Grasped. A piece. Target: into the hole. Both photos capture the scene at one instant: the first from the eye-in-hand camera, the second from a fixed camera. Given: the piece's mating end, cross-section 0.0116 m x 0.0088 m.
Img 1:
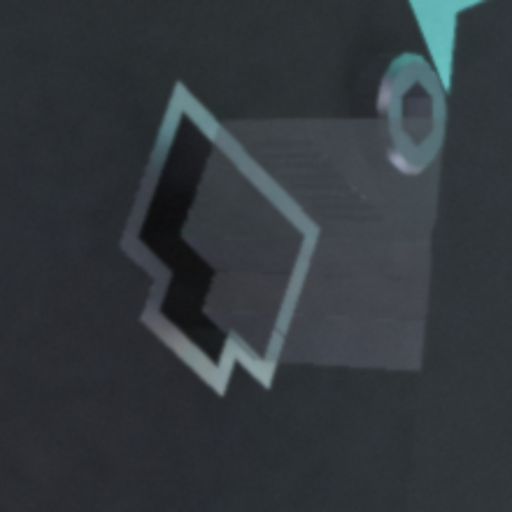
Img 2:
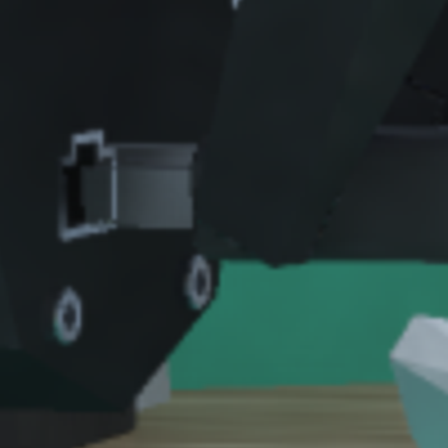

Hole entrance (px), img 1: x=222, y=237
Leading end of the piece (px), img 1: x=257, y=238
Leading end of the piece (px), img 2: x=104, y=193
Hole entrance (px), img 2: x=88, y=193
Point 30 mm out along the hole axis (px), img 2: x=328, y=194
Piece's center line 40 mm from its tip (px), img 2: x=428, y=194
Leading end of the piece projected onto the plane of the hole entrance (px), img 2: x=88, y=193
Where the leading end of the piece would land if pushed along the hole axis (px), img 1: x=222, y=237

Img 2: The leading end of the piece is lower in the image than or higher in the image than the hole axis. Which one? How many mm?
0 mm
